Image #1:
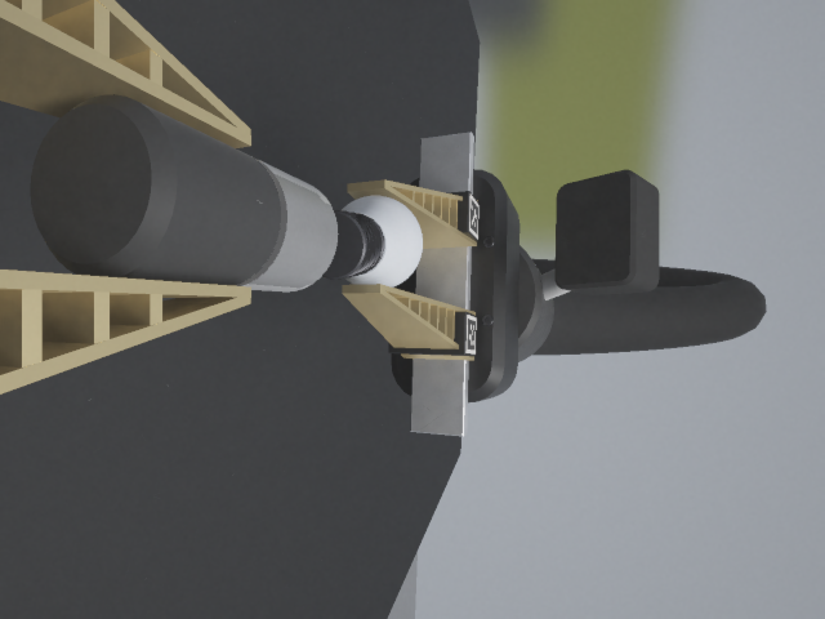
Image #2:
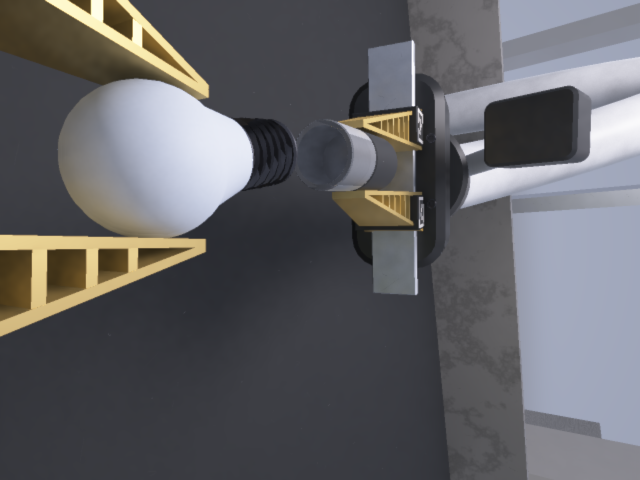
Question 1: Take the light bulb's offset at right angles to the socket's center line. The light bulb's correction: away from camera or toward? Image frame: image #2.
Toward the camera.

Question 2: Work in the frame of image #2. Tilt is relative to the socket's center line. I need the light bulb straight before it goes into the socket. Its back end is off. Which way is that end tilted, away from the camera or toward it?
Away from the camera.

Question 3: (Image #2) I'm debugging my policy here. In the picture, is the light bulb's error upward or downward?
Downward

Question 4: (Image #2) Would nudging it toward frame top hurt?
No

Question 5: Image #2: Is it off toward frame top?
No

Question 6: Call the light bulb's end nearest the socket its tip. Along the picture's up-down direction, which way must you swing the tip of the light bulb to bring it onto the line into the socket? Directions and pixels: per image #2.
Downward
